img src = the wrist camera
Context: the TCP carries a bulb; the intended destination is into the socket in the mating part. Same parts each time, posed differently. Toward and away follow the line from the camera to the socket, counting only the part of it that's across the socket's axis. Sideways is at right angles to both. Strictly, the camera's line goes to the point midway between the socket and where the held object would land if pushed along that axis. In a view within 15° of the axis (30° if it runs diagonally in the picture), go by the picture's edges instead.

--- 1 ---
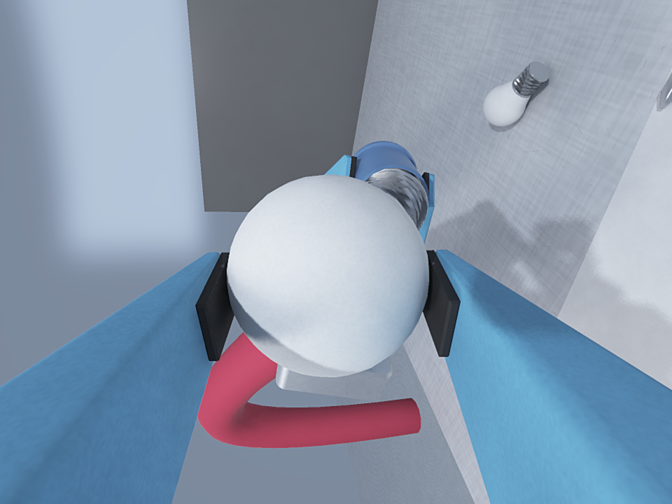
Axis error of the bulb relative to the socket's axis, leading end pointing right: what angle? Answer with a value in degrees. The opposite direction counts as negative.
22
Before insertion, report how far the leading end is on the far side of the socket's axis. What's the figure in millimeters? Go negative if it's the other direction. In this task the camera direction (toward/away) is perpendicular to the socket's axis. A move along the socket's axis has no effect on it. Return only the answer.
-3
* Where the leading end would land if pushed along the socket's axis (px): x=390, y=195

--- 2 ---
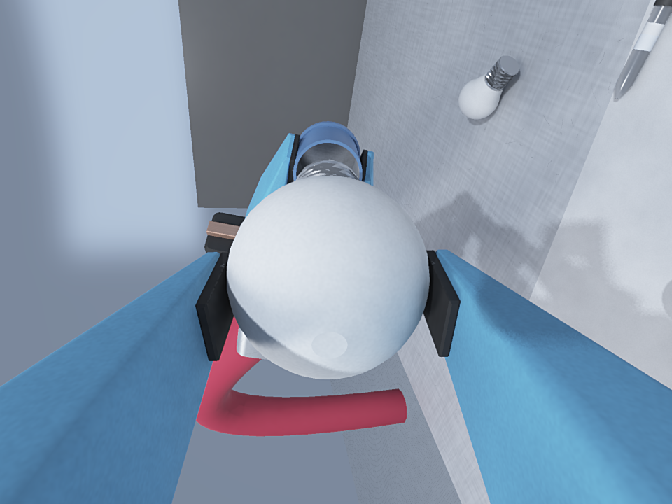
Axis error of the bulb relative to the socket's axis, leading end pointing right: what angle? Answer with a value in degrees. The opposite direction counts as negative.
0
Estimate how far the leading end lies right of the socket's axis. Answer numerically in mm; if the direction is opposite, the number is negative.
0
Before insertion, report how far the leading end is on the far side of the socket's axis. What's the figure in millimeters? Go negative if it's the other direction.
0
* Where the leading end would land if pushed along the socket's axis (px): x=327, y=174

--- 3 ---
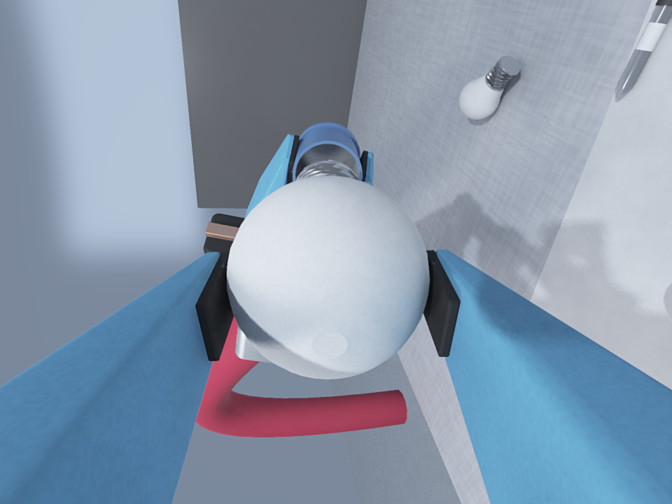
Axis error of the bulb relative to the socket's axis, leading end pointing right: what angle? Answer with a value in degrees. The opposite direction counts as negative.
0
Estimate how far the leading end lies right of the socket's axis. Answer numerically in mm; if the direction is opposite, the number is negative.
0
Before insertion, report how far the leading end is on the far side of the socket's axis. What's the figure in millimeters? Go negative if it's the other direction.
0
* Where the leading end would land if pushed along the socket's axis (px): x=327, y=176

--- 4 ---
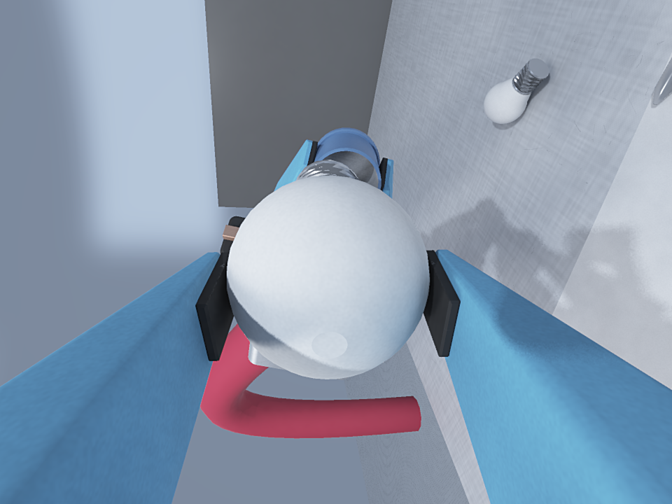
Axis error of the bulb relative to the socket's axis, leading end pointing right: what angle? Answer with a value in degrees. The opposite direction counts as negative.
-3
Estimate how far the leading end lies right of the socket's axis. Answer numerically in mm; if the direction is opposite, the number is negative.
-6
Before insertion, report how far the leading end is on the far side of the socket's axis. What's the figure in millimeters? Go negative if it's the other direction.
-1
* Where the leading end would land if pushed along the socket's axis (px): x=329, y=180

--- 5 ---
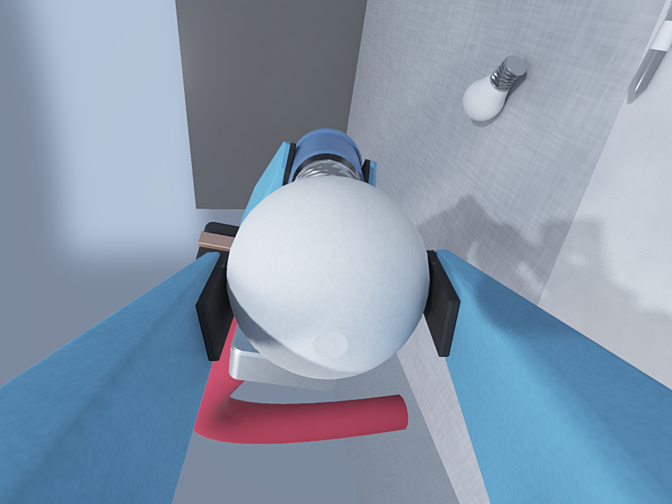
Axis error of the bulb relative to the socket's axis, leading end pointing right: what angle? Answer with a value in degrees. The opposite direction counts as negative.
0
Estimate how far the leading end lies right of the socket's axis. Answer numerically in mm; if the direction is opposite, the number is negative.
0
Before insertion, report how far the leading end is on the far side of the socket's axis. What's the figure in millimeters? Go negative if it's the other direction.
0
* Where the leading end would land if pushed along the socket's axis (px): x=326, y=188

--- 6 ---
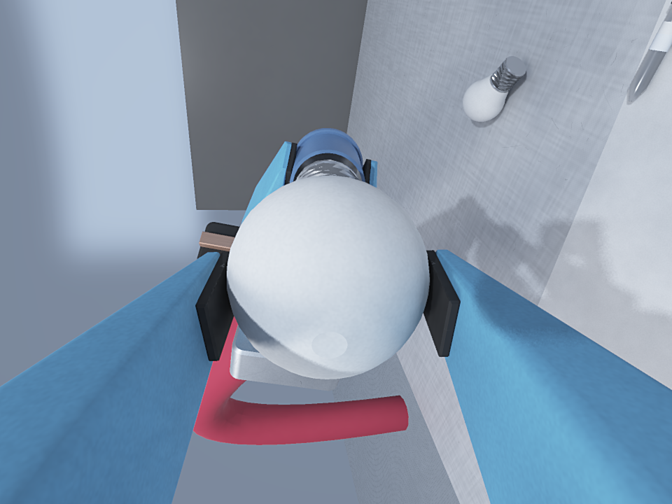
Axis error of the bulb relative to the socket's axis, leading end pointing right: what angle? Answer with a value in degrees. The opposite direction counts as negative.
0
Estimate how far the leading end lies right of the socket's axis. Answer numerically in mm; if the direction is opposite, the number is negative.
0
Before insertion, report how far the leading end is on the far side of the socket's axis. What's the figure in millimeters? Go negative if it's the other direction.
0
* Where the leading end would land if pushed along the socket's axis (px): x=327, y=187

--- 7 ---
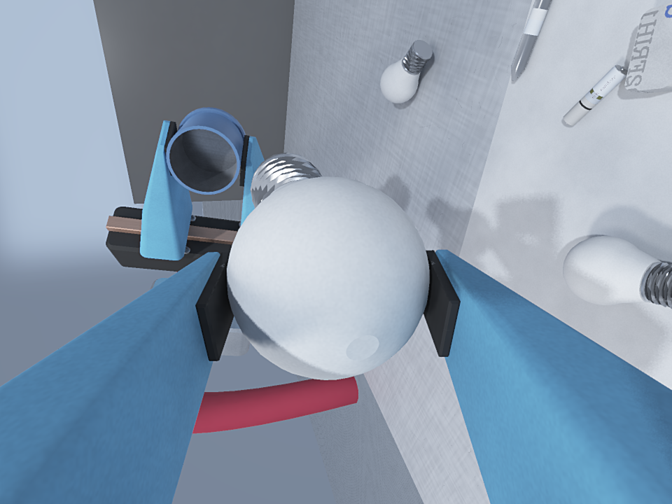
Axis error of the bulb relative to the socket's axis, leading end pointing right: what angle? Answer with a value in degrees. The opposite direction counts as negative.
-9
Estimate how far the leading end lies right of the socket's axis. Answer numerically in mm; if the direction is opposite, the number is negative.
32
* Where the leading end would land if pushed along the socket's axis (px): x=283, y=160

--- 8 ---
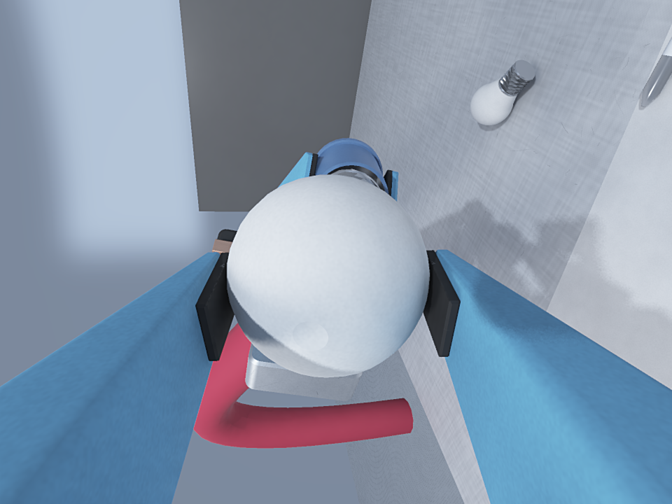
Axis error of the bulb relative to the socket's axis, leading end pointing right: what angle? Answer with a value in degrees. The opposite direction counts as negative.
8
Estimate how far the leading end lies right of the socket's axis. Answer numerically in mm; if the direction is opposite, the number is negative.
0
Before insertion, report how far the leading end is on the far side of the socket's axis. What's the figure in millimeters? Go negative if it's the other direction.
0
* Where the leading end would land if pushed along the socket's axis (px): x=349, y=200
